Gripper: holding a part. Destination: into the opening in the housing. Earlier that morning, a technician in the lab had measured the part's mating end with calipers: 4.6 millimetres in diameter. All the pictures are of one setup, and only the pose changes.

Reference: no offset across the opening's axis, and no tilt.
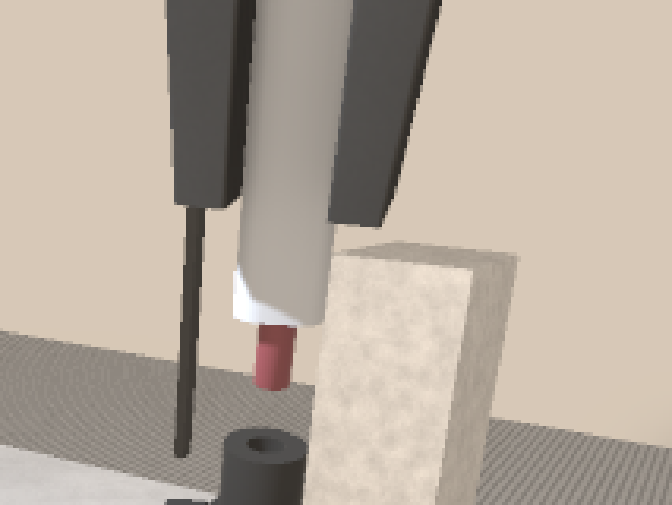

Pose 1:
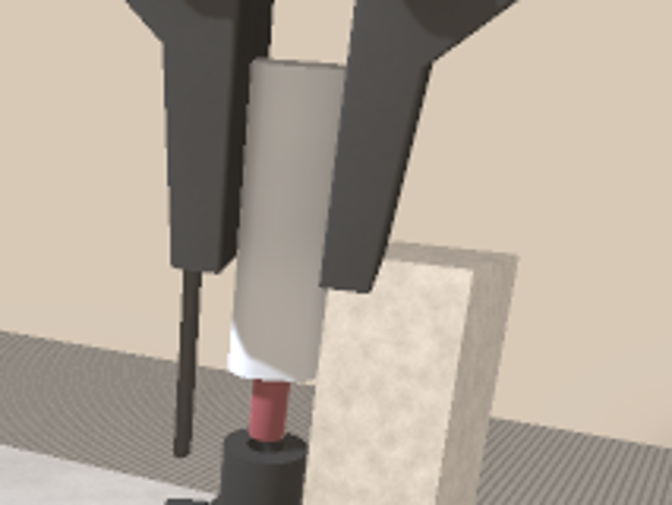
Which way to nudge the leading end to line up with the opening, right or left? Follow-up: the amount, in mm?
0.0 mm
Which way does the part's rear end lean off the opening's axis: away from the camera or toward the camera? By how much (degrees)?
0.0 degrees
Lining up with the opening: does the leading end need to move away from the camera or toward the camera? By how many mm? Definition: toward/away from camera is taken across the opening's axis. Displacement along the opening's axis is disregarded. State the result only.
0.0 mm
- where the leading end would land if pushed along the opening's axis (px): x=265, y=444
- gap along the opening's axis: 1.4 mm

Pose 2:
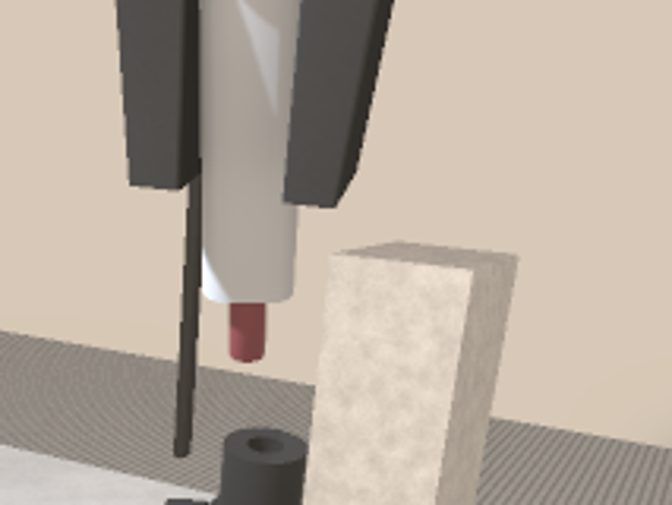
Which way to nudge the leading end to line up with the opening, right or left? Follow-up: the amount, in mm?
3.4 mm right
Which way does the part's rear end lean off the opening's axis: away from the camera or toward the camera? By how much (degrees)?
10.5 degrees toward
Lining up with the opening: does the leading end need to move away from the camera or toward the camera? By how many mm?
3.7 mm toward
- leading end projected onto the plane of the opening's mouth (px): x=240, y=430
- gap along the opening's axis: 10.4 mm

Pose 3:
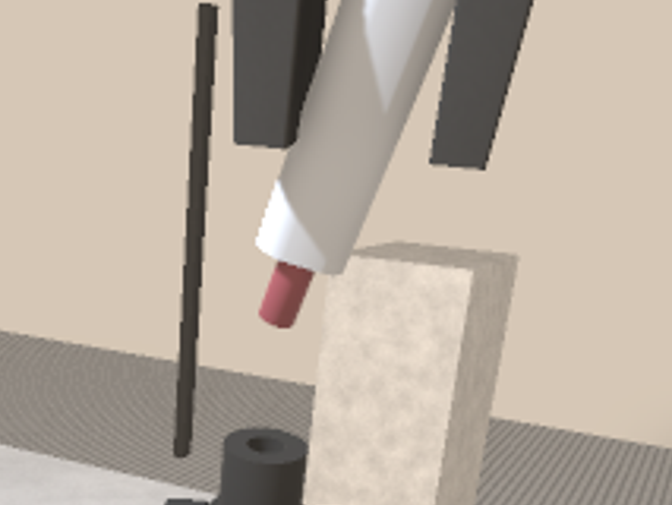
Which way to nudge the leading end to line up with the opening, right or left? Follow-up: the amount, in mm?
0.3 mm right
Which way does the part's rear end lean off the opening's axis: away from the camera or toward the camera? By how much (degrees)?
8.4 degrees toward
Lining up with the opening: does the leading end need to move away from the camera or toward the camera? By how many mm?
3.3 mm toward
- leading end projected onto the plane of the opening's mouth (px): x=264, y=434
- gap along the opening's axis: 15.2 mm

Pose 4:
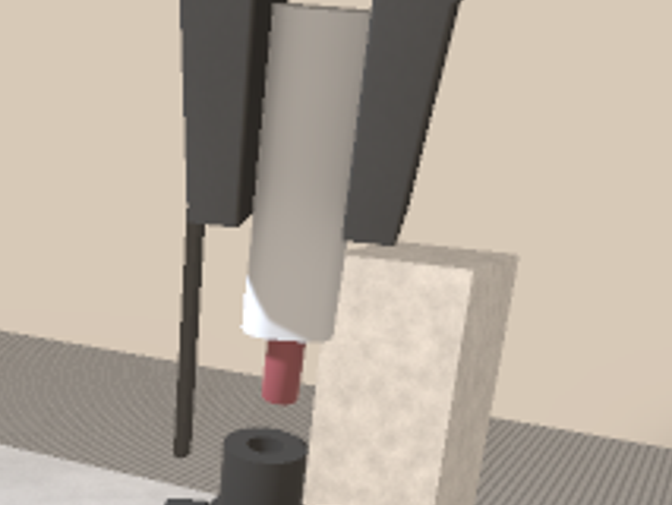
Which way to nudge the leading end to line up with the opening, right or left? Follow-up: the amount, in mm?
1.1 mm left
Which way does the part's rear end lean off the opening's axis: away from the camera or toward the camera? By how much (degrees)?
1.1 degrees toward
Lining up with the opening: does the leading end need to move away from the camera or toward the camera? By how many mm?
0.6 mm away
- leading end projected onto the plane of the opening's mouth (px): x=274, y=447
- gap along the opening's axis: 6.7 mm

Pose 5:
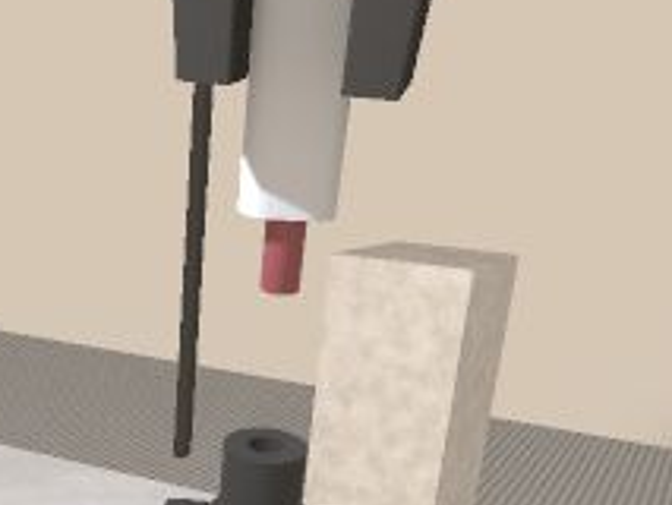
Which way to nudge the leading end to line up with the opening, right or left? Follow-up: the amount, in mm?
0.2 mm right
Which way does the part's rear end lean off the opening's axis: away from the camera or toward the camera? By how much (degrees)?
0.0 degrees
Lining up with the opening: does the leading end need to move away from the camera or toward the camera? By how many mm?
1.3 mm away
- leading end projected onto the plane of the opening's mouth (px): x=263, y=449
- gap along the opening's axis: 20.0 mm

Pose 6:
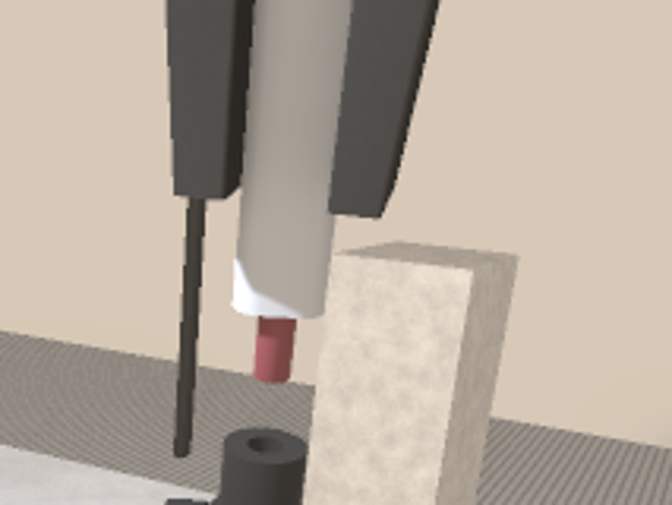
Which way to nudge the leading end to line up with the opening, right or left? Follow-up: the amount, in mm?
0.1 mm right
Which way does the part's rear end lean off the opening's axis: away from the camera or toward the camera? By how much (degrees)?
0.0 degrees
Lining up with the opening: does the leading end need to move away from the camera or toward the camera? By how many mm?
0.0 mm
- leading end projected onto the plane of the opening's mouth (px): x=264, y=444
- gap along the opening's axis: 9.0 mm

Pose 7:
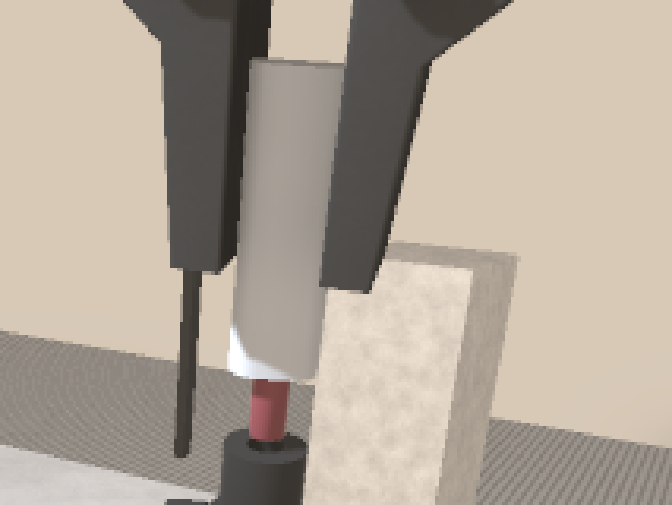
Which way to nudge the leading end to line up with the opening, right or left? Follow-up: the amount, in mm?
0.0 mm
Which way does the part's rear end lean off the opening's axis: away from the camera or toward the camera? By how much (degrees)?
0.0 degrees
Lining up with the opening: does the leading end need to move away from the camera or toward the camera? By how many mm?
0.0 mm
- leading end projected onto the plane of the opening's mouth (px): x=265, y=444
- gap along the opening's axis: 1.5 mm
